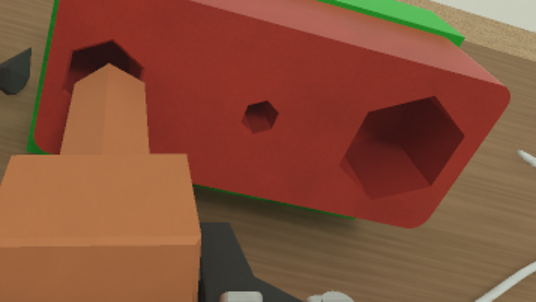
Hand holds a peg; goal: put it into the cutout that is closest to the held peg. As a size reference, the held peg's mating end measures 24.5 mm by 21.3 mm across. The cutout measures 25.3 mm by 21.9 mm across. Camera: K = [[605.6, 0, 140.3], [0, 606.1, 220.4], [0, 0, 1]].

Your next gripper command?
Tilt the peg's back end 5 deg farther from the camera, pivoting on its leading end. Roll it 15 deg clockwise, as seen from its back end. Shift the peg 2.2 mm left and 5.0 mm closer to the camera. Then push it straight in.
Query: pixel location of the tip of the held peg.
(110, 102)
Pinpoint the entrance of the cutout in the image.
(103, 80)
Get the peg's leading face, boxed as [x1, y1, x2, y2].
[75, 65, 144, 136]
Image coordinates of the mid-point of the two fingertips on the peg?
(101, 247)
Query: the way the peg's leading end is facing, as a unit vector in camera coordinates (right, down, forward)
[-0.02, -0.54, 0.84]
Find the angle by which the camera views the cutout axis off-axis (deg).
24 deg
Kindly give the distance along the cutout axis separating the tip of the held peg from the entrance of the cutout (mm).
5.0 mm
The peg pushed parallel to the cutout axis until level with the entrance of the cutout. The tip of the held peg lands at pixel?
(110, 95)
